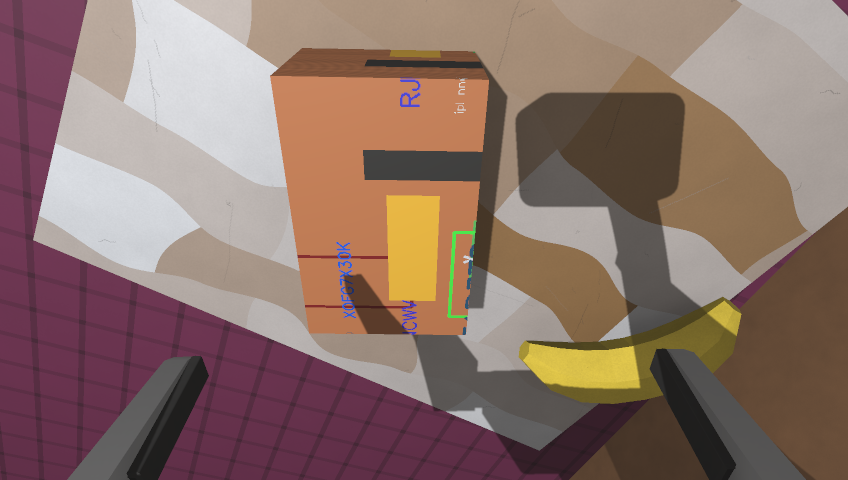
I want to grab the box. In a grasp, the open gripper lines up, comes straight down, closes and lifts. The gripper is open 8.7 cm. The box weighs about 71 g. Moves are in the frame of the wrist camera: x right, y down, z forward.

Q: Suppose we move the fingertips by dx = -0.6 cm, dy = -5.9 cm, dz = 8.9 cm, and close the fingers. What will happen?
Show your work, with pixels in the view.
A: Open fingertips: (297, 151) and (523, 147)
Their height above the table: 1.4 cm
Way in: clear.
The fingers overlap it by 2.9 cm from their tips.
Width at the pads: 6.5 cm
Once gripped, the pads press on it about 5° from head-on.
Weight: about 71 g
Center of mass: (388, 198), 1.8 cm horizontally from the middle of where it's gripped
The pads can hold that.
Answer: It's held firmly, and lifts cleanly.

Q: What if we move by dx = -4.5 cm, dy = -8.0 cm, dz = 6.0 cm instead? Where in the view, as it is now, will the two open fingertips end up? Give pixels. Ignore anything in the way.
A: (154, 69) and (423, 64)
